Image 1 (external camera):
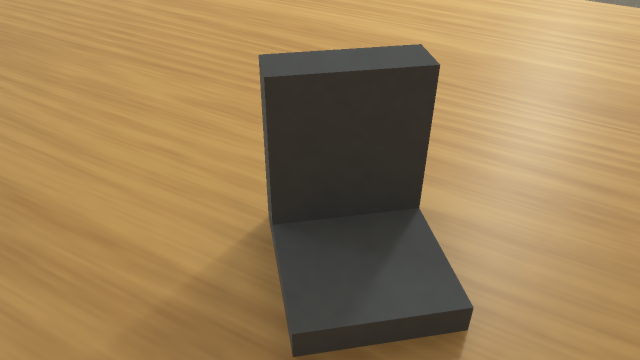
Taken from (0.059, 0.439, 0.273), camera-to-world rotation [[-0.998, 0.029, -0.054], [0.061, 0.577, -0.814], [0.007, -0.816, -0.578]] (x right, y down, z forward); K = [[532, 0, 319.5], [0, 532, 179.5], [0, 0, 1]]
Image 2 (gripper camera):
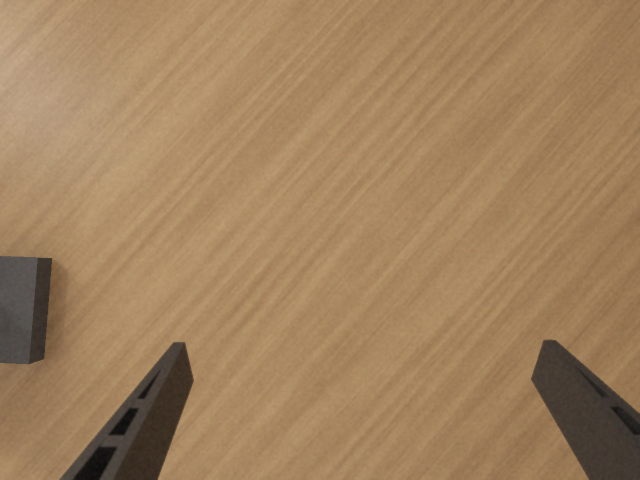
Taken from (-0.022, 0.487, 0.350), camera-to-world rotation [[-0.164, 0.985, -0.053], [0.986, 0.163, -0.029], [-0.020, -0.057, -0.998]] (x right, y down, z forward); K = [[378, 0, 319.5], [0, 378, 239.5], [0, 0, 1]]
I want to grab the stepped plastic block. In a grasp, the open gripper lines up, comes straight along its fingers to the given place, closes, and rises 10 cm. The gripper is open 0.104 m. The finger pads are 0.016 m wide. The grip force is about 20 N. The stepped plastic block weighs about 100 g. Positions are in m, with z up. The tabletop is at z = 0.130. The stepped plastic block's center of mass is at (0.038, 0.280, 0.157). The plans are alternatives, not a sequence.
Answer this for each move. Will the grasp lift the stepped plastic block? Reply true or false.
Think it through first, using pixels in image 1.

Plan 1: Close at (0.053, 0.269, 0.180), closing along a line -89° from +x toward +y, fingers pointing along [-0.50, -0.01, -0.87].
Open fingertips: (301, 59) and (317, 203)
Their height above the table: 0.050 m
Way in: clear.
The fingers overlap it by 0.027 m from their tips.
Width at the pads: 0.020 m
Once gripped, the pads press on it head-on.
Weight: about 100 g
Center of mass: (349, 185)
The pads can hold that.
Answer: true

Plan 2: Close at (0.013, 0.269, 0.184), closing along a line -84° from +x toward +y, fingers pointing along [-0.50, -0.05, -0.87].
Open fingertips: (381, 51) and (476, 189)
Their height above the table: 0.054 m
Way in: clear.
The fingers overlap it by 0.026 m from their tips.
Width at the pads: 0.018 m
Once gripped, the pads press on it head-on.
Weight: about 100 g
Center of mass: (349, 185)
The pads can hold that.
Answer: true

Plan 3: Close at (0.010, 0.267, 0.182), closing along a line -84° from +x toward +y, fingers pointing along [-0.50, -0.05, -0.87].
Open fingertips: (386, 52) and (482, 188)
Their height above the table: 0.052 m
Way in: clear.
The fingers overlap it by 0.027 m from their tips.
Width at the pads: 0.018 m
Once gripped, the pads press on it head-on.
Weight: about 100 g
Center of mass: (349, 185)
The pads can hold that.
Answer: true

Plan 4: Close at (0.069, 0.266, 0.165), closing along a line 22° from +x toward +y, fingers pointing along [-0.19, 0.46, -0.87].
Open fingertips: (123, 182) and (381, 121)
Their height above the table: 0.035 m
Way in: clear.
The fingers overlap it by 0.016 m from their tips.
They only catch its edge, so the first finger pushes it aside.
Answer: false

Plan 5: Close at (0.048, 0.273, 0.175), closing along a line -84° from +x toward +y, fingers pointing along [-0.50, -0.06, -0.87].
Open fingertips: (302, 74) and (354, 225)
Their height above the table: 0.045 m
Way in: clear.
The fingers overlap it by 0.034 m from their tips.
Width at the pads: 0.018 m
Once gripped, the pads press on it head-on.
Weight: about 100 g
Center of mass: (349, 185)
The pads can hold that.
Answer: true

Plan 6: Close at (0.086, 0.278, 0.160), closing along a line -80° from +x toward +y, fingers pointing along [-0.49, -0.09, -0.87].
Open fingertips: (209, 112) and (234, 280)
Their height above the table: 0.030 m
Way in: clear.
Between the pads: nothing. They close 0.013 m to the side of it.
Answer: false

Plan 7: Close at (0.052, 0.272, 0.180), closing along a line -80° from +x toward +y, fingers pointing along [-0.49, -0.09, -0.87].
Open fingertips: (282, 62) and (349, 207)
Their height above the table: 0.050 m
Way in: clear.
The fingers overlap it by 0.027 m from their tips.
Width at the pads: 0.019 m
Once gripped, the pads press on it head-on.
Weight: about 100 g
Center of mass: (349, 185)
The pads can hold that.
Answer: true

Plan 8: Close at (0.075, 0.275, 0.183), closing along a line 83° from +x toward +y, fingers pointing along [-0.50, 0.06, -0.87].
Open fingertips: (211, 212) and (265, 59)
Their height above the table: 0.053 m
Way in: clear.
The fingers overlap it by 0.004 m from their tips.
They only catch its edge, so the first finger pushes it aside.
Answer: false
